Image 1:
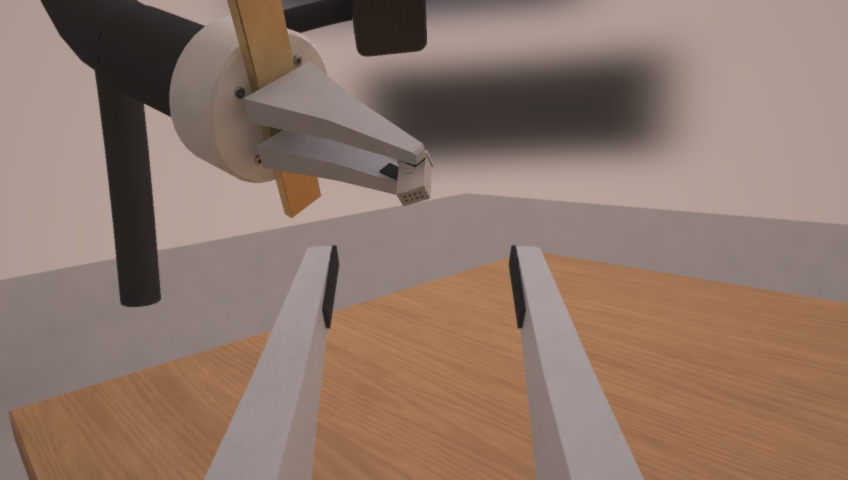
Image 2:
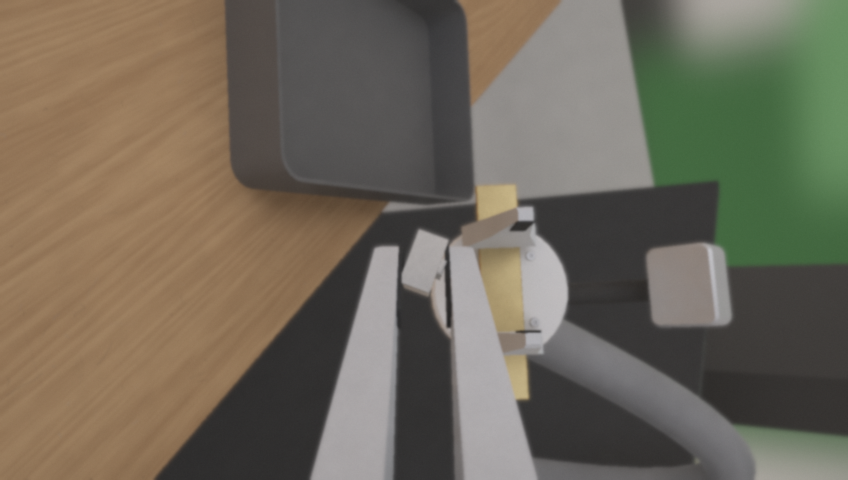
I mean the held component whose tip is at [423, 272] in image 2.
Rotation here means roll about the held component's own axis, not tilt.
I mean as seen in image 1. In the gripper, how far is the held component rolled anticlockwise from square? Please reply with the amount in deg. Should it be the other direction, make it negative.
20
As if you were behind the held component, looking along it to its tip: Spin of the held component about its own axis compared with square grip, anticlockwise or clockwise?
Clockwise
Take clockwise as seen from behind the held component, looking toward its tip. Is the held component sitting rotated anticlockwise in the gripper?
No
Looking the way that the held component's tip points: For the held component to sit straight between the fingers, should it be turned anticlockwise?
Yes
